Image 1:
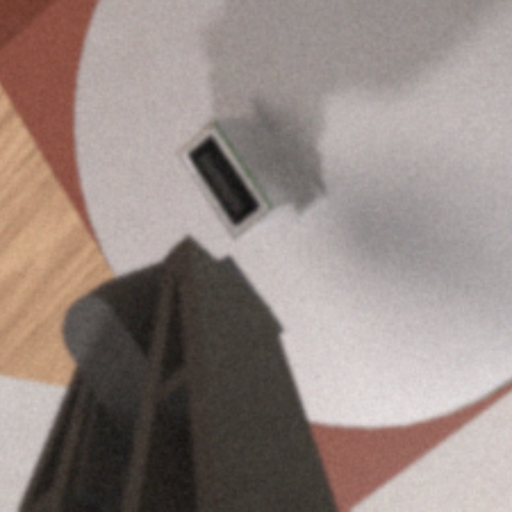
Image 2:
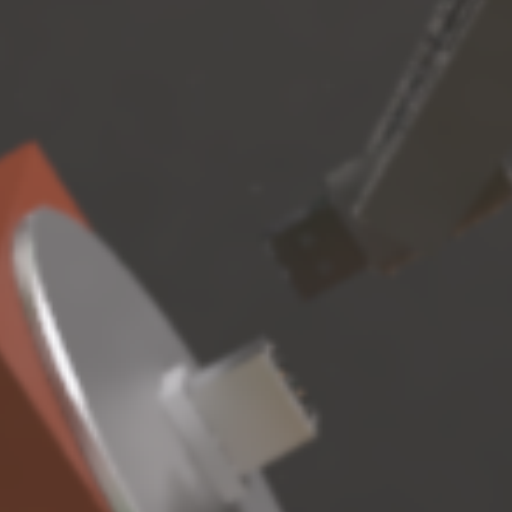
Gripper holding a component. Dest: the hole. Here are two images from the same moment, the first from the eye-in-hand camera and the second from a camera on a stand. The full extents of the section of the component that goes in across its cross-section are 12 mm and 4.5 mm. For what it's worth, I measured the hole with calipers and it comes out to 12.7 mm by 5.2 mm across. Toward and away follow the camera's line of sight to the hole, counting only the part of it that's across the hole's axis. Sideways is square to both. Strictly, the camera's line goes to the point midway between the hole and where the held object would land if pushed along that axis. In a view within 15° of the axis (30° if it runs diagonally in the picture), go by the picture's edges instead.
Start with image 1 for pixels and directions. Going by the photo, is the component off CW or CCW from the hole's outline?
It's off 4° CCW.
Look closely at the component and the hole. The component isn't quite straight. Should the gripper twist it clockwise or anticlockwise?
clockwise
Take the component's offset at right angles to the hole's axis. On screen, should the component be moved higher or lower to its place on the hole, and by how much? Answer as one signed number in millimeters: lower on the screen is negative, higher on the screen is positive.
+16.0 mm
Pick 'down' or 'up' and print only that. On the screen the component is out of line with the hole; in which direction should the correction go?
up
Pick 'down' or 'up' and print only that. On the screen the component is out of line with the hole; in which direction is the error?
down
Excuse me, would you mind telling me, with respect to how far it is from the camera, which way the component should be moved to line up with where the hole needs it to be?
Farther from the camera
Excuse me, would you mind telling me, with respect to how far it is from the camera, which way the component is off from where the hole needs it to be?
Too near the camera
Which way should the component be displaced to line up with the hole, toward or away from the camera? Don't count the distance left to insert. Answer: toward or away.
away
